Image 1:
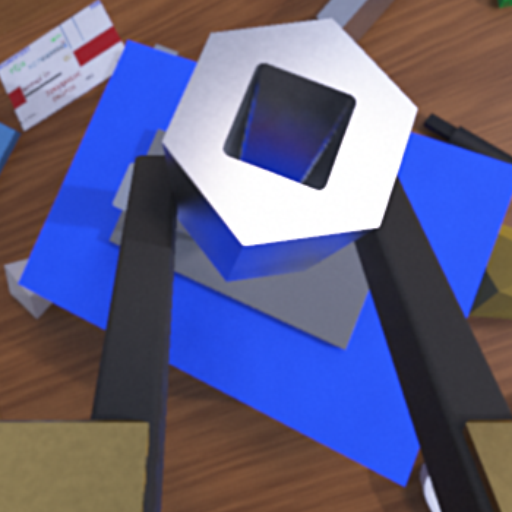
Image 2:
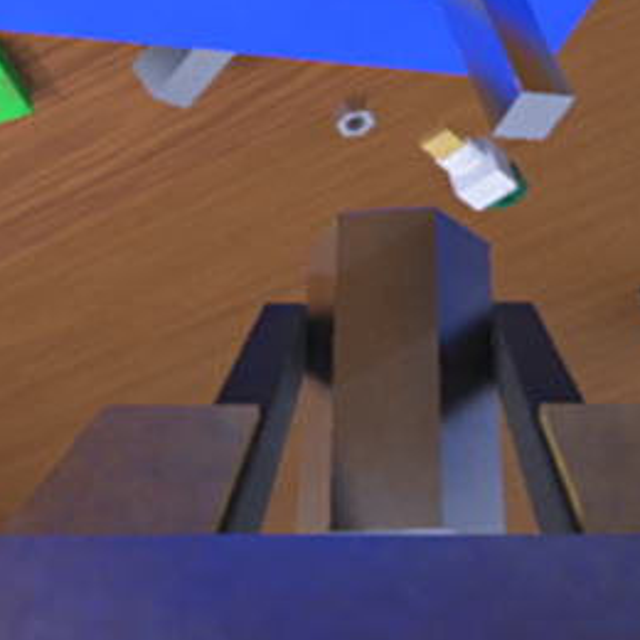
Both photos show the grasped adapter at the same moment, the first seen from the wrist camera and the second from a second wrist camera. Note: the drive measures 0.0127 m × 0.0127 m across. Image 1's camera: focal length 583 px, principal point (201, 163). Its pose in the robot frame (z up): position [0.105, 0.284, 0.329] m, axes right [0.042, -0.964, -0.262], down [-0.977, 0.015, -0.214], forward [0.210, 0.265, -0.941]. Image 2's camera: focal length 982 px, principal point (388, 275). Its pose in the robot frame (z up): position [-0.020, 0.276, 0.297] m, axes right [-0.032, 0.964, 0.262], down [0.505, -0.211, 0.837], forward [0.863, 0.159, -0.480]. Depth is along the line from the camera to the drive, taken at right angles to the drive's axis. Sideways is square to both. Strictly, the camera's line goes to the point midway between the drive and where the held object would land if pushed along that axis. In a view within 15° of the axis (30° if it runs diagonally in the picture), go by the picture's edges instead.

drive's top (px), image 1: (141, 191)
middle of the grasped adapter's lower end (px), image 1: (254, 209)
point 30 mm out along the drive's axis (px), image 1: (91, 168)
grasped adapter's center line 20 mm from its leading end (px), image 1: (264, 185)
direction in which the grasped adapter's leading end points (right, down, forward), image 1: [0.00, 0.28, 0.96]
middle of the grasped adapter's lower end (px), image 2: (397, 248)
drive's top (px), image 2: (533, 116)
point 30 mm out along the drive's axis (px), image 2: (588, 242)
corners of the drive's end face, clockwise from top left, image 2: (522, 92), (576, 97), (543, 139), (491, 136)
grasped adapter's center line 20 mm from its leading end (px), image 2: (398, 358)
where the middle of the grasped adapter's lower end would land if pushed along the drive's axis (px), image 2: (357, 122)
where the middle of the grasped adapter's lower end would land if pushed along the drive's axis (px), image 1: (274, 225)

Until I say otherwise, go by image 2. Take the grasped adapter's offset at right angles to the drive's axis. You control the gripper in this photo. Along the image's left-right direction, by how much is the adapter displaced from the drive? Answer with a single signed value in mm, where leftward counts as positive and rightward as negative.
+31.4 mm

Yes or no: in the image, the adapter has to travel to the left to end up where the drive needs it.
No

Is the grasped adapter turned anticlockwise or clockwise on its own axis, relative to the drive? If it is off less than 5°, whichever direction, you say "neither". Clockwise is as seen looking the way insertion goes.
neither

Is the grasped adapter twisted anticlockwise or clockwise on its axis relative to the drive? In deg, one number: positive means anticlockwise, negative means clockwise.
2

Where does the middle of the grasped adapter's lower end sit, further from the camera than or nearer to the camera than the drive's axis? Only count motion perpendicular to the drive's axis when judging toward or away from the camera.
nearer

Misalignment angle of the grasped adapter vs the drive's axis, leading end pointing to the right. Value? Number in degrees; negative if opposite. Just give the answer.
16

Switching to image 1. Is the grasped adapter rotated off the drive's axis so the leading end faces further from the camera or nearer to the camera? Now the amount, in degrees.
12° further

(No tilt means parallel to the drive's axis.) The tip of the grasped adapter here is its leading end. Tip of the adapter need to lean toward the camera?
Yes
